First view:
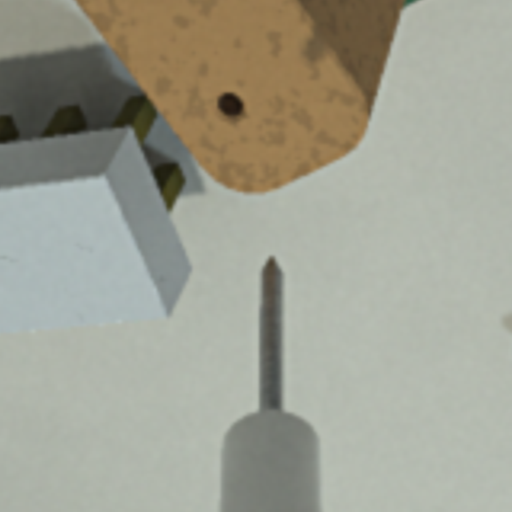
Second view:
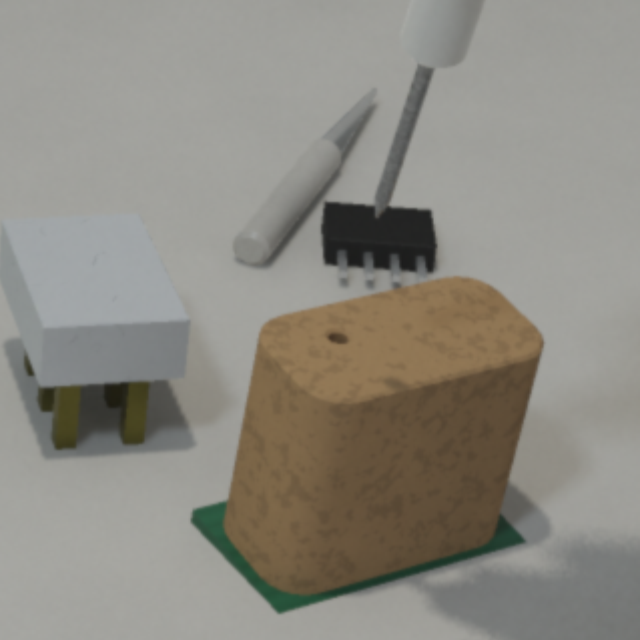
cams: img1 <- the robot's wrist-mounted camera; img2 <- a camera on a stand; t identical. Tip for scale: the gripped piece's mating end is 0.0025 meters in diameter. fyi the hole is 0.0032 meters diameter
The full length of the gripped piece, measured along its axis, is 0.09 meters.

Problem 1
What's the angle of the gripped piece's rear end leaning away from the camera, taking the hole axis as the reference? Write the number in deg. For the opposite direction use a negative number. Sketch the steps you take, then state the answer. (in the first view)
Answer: Tip at [271, 256]
30 mm back along its center line: [271, 422]
If it were straight, that would be at [212, 433]
The difference has a component of 26.8 px closer to the camera
At about 7.57 px/mm, that's 26.8 / 7.57 = 3.5 mm
Its rear end leans asin(3.5 / 30) = 7° that way, so its tip points farther from the camera
=> -7
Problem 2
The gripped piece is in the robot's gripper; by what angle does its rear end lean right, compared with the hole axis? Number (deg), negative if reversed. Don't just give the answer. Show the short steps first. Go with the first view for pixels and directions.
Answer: Tip at [271, 256]
30 mm back along its center line: [271, 422]
If it were straight, that would be at [212, 433]
The difference has a component of 50.3 px right
At about 10.18 px/mm, that's 50.3 / 10.18 = 4.9 mm
Its rear end leans asin(4.9 / 30) = 9° that way, so its tip points left
=> 9
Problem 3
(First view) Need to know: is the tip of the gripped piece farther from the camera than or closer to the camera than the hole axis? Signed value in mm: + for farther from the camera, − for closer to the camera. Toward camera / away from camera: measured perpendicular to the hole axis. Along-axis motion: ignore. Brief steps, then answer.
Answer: The first view: tip at [271, 256], hole at [229, 107]
The second view: tip at [376, 217], hole at [339, 335]
Let g be the gap along the axis, d the offset away from the first view's camera, and s the offset to the right in the first view
s ≈ 10.4 mm
In the first view it looks 12.9 mm out along the axis: 0.56 g + 0.83 d - 0.03 s = 12.9
In the second view it looks 18.3 mm out along the axis: 0.82 g + 0.13 d - 0.56 s = 18.3
Solving: g = 30.1 mm, d = -4.4 mm
=> -4.4
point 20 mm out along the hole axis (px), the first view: [192, 200]
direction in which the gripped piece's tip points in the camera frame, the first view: [-0.01, -0.67, 0.74]
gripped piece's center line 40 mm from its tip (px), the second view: [443, 14]
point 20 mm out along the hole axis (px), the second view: [360, 231]
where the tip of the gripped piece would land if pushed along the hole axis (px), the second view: [342, 378]
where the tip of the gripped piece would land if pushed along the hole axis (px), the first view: [320, 110]
